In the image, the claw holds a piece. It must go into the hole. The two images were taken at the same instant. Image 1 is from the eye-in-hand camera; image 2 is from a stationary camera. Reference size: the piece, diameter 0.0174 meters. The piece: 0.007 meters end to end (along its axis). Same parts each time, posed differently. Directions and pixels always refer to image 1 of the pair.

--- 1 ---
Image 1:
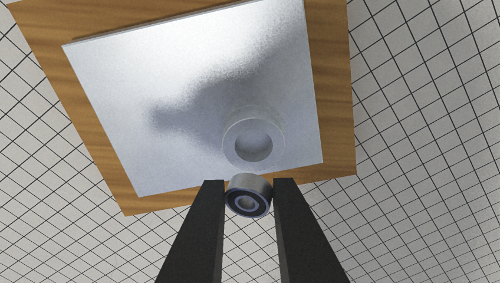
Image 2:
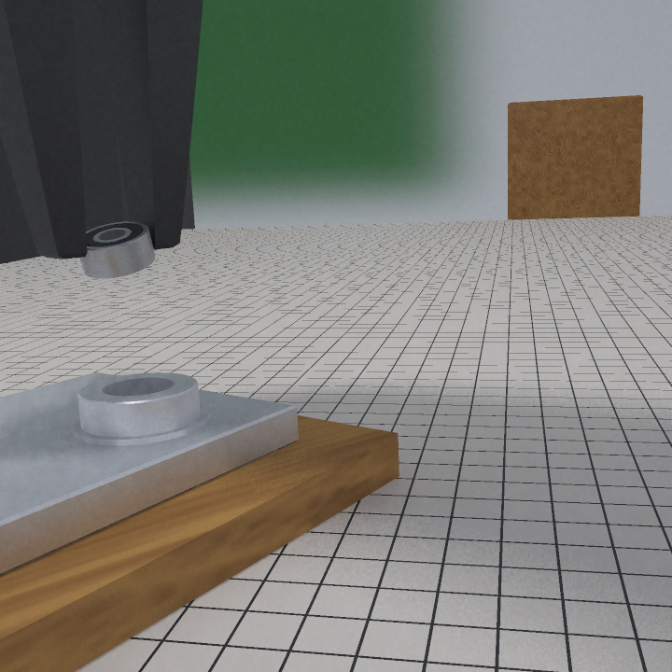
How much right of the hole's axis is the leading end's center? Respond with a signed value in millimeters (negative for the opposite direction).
-1.9
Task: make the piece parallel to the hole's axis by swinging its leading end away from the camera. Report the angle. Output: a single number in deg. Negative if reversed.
10
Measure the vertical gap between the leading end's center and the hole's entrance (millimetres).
31.3 mm

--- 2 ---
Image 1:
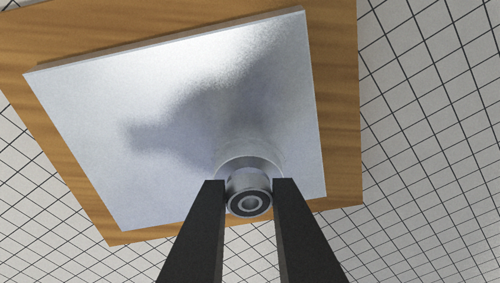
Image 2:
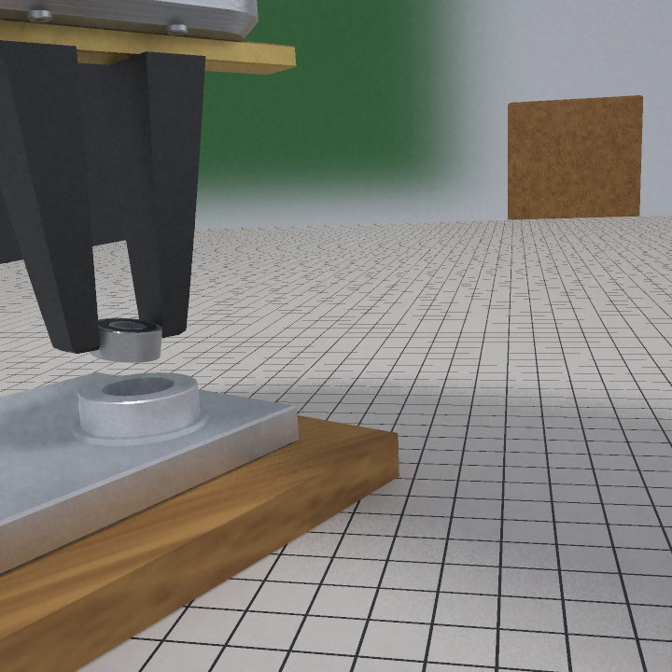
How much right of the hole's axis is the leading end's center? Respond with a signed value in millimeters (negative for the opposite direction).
-0.3
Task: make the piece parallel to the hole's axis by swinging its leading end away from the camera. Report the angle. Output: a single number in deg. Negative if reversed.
7
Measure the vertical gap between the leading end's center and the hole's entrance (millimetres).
7.9 mm

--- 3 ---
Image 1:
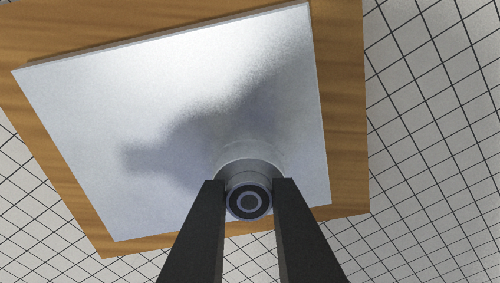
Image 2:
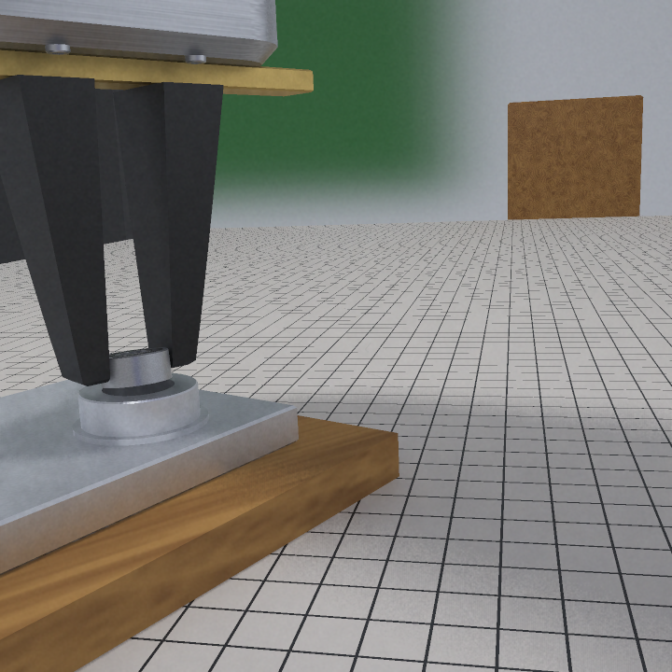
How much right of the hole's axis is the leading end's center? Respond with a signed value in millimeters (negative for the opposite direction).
-0.2
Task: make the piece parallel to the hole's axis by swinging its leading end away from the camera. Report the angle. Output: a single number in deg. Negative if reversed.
-7
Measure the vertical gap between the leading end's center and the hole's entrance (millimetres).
1.2 mm

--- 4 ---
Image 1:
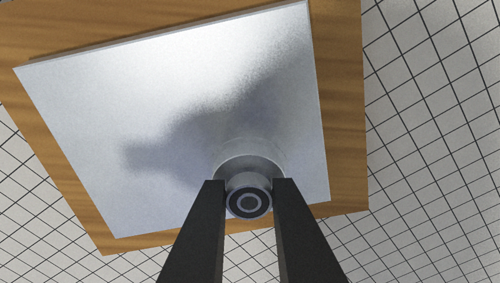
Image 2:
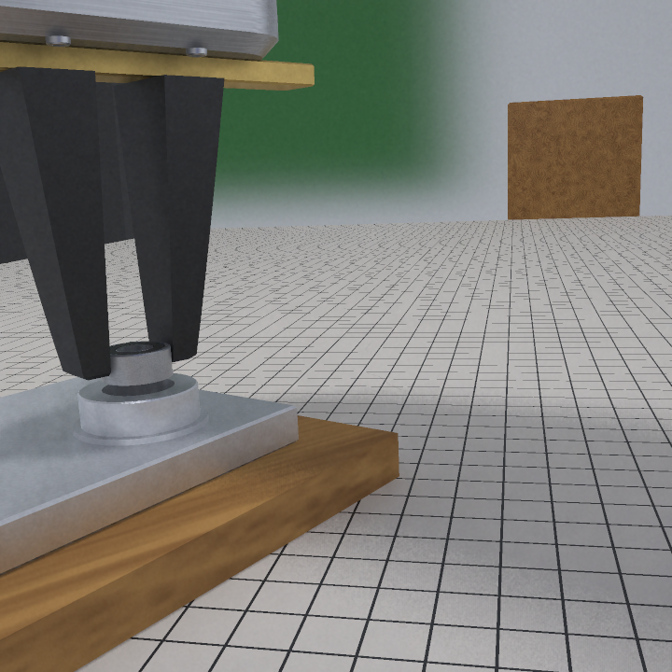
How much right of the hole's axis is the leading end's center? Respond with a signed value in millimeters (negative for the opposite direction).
0.0
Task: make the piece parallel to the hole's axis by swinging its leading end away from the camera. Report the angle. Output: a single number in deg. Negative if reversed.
0
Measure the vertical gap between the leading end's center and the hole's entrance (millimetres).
2.5 mm
